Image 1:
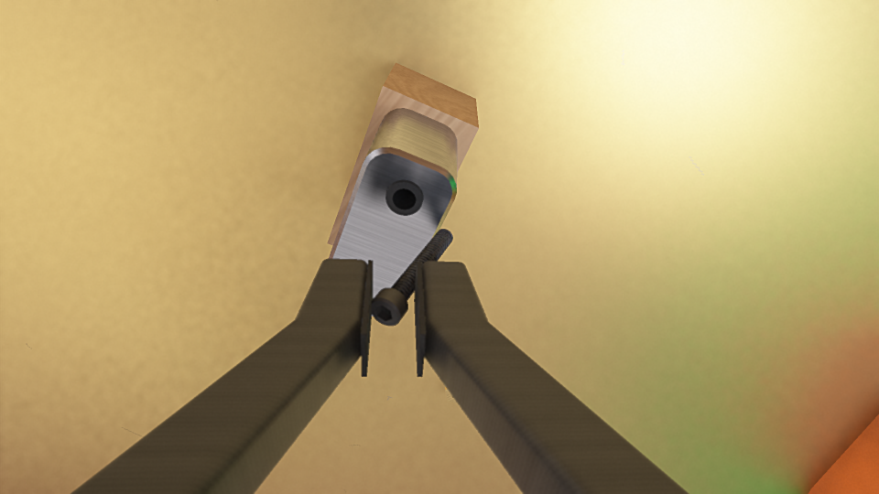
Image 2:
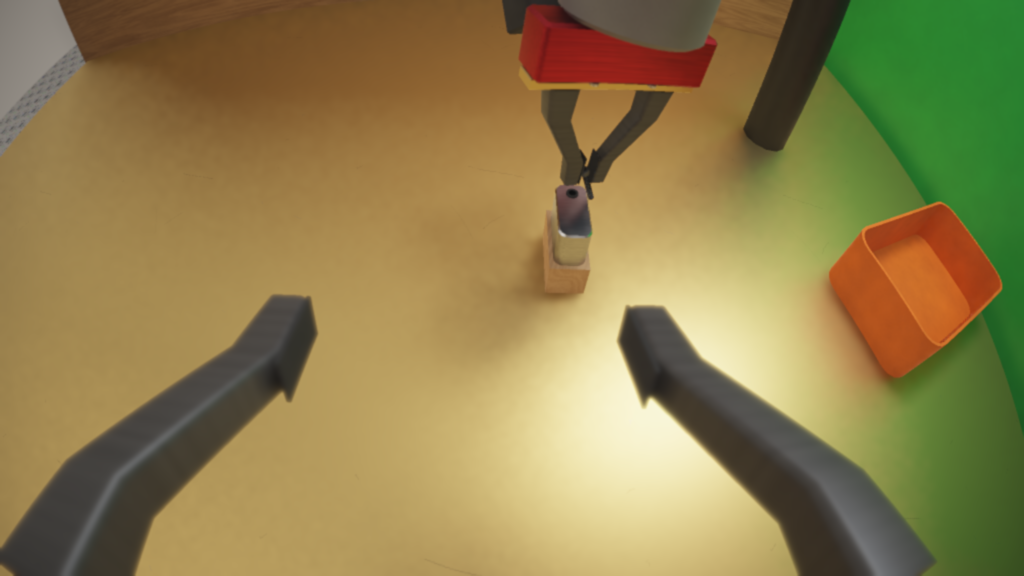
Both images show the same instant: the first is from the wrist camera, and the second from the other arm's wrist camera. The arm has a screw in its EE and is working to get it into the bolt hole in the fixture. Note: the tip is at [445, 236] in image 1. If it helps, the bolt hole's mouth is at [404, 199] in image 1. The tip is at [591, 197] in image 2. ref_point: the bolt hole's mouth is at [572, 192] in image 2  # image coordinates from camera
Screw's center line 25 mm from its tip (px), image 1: [392, 302]
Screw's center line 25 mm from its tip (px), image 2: [584, 172]
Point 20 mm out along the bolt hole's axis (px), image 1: [392, 250]

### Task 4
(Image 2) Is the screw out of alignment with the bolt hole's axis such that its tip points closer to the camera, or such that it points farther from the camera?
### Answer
Farther

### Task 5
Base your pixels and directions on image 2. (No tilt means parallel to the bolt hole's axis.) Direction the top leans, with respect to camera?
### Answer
Toward the camera.

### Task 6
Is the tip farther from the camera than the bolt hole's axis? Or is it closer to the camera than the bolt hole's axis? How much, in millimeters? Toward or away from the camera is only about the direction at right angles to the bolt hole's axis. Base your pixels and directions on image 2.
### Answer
Closer, 1.5 mm
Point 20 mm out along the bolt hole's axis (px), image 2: [576, 169]
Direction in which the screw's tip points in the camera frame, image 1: [0.39, -0.49, 0.78]
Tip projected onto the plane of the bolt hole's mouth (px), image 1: [445, 234]
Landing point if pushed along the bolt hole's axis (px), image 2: [590, 198]

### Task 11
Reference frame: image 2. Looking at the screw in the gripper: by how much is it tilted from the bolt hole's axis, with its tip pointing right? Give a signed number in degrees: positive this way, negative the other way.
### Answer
17

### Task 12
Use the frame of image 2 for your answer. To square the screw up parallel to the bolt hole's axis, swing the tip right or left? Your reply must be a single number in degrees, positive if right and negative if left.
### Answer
-17
